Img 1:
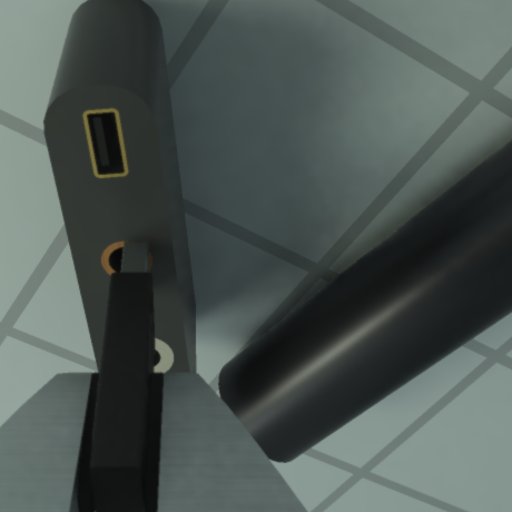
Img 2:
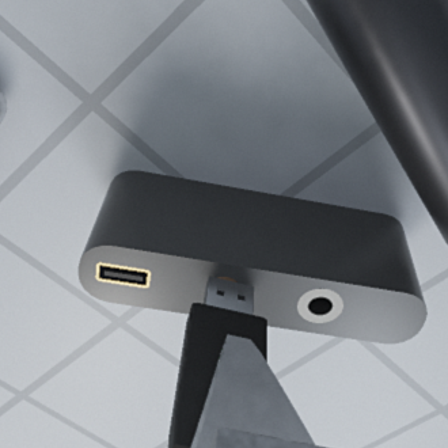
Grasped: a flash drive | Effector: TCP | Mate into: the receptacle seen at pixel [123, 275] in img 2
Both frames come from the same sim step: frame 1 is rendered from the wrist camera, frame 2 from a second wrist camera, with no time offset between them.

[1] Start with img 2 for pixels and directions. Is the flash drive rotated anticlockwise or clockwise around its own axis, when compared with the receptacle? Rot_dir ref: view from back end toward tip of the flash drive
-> Clockwise

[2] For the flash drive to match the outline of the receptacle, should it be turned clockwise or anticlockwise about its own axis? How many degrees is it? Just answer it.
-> 5.3° anticlockwise

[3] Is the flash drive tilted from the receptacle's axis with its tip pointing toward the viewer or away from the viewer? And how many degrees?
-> 0.0°

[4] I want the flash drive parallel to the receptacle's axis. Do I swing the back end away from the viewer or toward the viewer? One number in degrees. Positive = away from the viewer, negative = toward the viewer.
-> 0.0

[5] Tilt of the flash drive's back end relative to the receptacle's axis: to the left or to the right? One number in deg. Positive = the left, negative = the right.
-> 0.0
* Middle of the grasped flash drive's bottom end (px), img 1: (137, 266)
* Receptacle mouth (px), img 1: (106, 144)
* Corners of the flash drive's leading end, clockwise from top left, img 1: (123, 241), (148, 241), (150, 290), (126, 290)
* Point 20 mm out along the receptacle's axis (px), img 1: (95, 215)
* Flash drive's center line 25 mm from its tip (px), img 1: (129, 365)
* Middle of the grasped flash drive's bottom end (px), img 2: (229, 287)
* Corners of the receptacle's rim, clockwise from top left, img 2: (99, 264), (148, 272), (146, 286), (98, 278)
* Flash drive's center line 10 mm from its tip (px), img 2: (227, 313)
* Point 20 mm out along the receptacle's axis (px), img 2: (106, 331)
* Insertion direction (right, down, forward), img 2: [0.00, -0.60, 0.80]
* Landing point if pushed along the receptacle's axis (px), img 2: (229, 286)
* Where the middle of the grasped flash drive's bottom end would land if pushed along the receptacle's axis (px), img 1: (137, 265)
